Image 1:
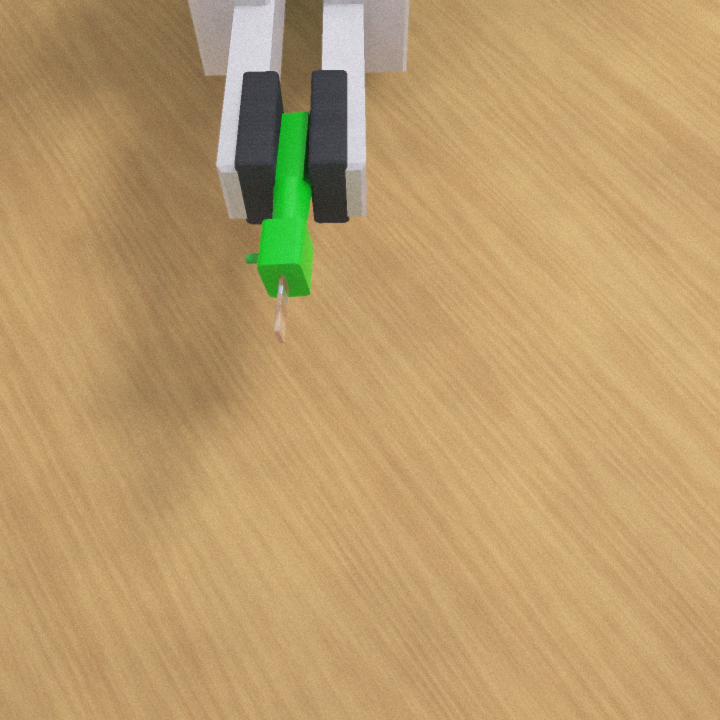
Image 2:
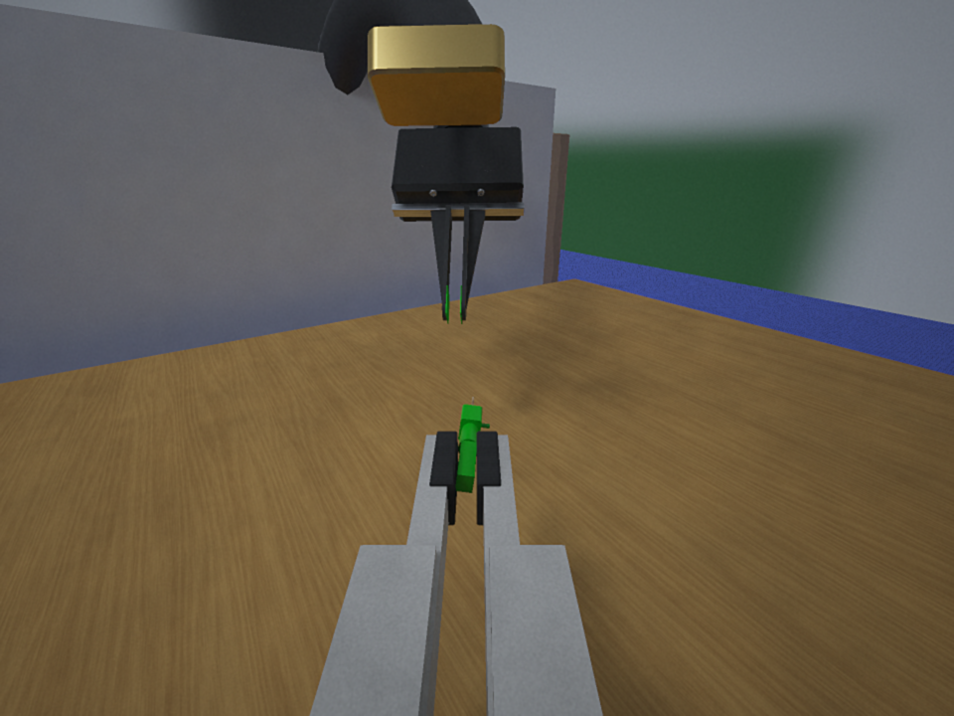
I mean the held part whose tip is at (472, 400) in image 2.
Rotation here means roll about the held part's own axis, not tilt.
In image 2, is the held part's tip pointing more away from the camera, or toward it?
Away
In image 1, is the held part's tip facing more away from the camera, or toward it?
Toward
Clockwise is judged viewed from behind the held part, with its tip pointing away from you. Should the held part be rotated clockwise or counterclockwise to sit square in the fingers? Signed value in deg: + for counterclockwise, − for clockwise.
7.4
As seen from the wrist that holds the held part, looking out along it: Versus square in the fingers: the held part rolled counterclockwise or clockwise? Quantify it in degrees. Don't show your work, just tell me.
Clockwise, 7.4°
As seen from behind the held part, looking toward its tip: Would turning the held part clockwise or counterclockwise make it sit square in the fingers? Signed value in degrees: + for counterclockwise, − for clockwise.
7.4
